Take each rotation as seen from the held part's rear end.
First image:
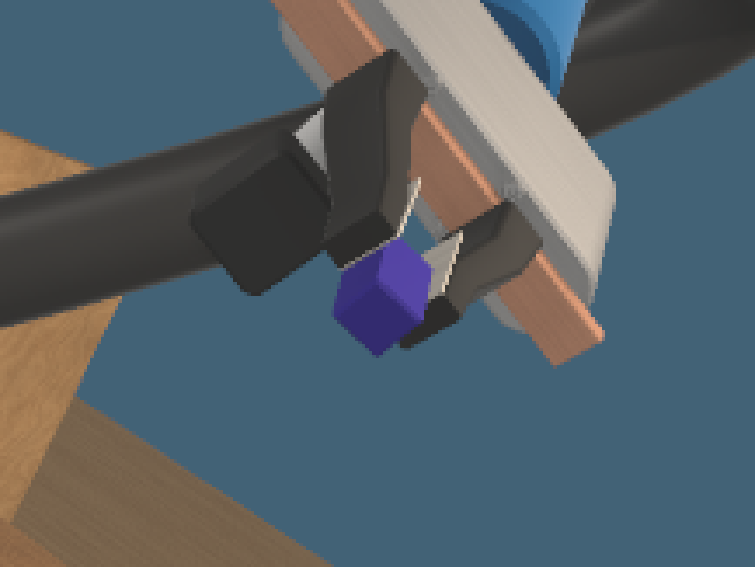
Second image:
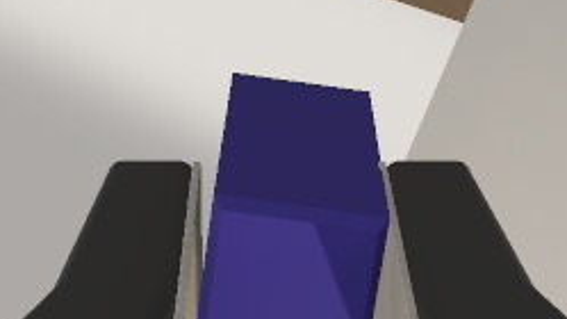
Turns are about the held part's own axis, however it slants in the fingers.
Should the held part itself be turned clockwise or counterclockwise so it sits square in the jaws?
counterclockwise

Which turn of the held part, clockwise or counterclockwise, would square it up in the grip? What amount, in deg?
8 degrees counterclockwise
